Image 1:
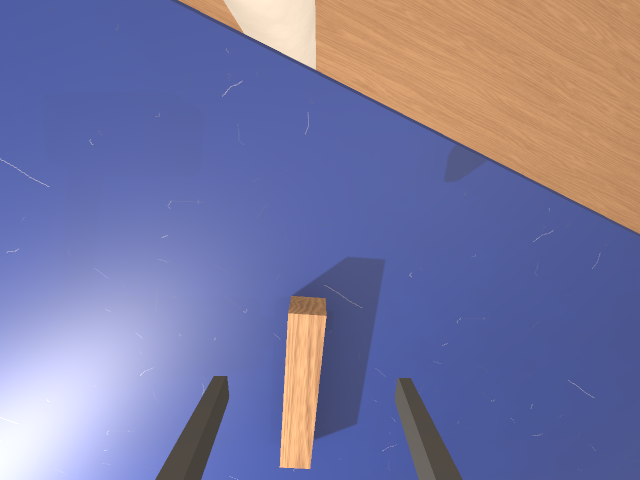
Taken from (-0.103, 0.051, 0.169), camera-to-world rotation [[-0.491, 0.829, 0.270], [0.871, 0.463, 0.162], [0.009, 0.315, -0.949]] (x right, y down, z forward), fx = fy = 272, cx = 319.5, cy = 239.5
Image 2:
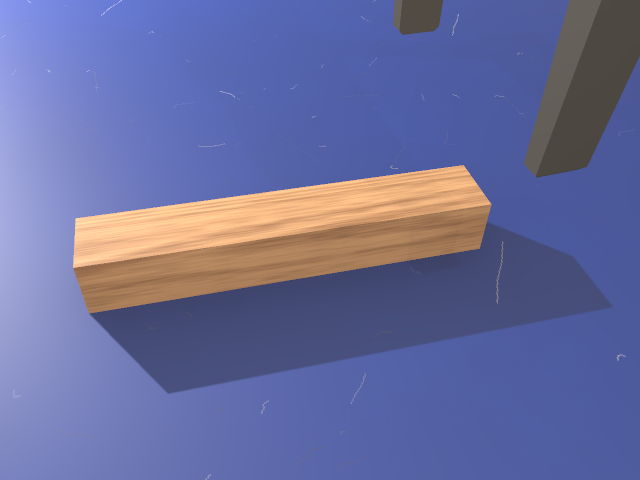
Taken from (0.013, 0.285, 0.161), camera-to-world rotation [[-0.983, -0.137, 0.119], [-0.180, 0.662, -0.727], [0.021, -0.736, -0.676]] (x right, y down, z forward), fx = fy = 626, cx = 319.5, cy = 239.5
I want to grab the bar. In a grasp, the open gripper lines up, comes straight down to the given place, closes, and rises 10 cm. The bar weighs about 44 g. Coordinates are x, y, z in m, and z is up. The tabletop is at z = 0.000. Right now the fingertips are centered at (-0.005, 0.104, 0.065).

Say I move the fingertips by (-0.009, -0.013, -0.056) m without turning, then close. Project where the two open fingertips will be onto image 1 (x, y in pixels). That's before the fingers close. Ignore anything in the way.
(241, 300) and (364, 302)

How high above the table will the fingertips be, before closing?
0.009 m

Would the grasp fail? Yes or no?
No

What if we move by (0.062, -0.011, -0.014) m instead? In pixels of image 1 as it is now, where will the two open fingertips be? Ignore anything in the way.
(176, 431) and (315, 432)

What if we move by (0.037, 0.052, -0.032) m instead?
(291, 413) and (414, 414)

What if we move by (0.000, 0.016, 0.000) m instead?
(257, 397) and (421, 399)

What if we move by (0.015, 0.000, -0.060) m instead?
(246, 330) and (361, 332)

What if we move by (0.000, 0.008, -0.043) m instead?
(260, 336) and (388, 337)
